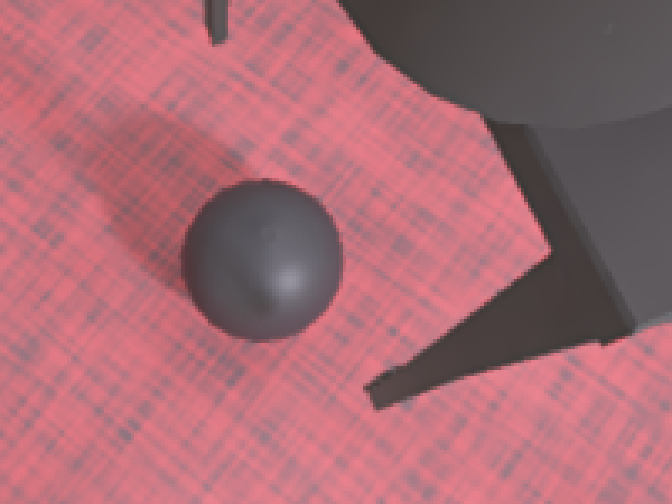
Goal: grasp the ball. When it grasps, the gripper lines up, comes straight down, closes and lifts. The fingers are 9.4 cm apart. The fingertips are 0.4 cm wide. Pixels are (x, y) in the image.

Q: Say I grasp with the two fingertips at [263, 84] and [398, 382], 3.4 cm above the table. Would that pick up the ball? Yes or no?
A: No
